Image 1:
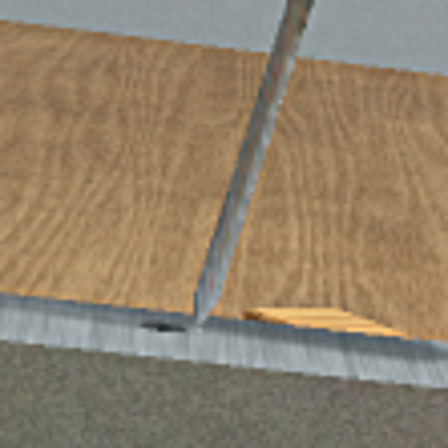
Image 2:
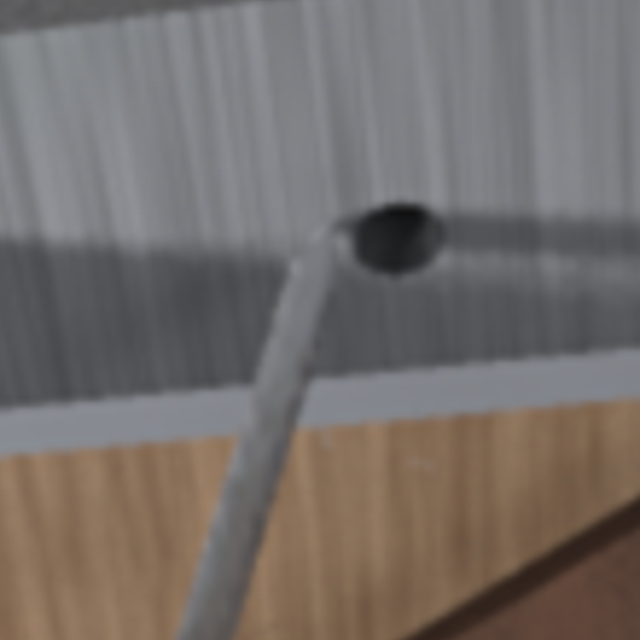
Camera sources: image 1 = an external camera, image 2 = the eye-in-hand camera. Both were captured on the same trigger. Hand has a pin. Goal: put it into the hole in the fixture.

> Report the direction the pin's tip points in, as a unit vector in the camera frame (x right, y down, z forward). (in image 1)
[-0.31, 0.95, 0.09]
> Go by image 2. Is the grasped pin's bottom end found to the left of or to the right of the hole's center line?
left
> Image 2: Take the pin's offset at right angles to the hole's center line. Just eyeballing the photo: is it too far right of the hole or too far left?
It's too far left.
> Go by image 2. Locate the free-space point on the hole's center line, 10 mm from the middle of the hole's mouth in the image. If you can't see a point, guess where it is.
[401, 382]
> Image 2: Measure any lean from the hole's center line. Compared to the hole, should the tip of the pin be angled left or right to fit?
Left.
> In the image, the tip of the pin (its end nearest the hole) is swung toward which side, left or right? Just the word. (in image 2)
right
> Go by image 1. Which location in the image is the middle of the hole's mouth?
[161, 327]
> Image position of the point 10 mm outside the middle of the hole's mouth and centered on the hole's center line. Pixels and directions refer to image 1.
[175, 218]
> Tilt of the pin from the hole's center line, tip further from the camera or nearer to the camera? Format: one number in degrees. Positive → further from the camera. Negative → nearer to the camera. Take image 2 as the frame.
+2.1
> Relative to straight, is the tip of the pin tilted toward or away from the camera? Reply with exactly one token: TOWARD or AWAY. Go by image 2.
AWAY
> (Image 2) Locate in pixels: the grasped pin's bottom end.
[328, 227]
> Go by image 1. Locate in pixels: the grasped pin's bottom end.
[195, 331]
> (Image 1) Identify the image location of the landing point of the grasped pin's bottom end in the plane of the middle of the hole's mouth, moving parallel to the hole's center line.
[195, 333]
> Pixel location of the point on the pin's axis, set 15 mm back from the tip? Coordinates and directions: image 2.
[265, 436]
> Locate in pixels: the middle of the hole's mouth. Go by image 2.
[398, 239]
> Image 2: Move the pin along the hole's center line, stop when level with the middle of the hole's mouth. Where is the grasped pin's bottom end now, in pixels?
[328, 224]
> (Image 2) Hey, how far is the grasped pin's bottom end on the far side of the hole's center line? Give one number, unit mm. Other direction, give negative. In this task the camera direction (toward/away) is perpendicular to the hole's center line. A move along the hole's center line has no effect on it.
-1
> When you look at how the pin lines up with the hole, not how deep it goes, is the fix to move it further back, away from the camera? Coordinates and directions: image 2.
Yes
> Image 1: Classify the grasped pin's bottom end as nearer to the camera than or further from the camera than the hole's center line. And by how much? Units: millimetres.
1 mm nearer
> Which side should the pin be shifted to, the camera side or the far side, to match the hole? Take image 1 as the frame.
The far side, 1 mm.
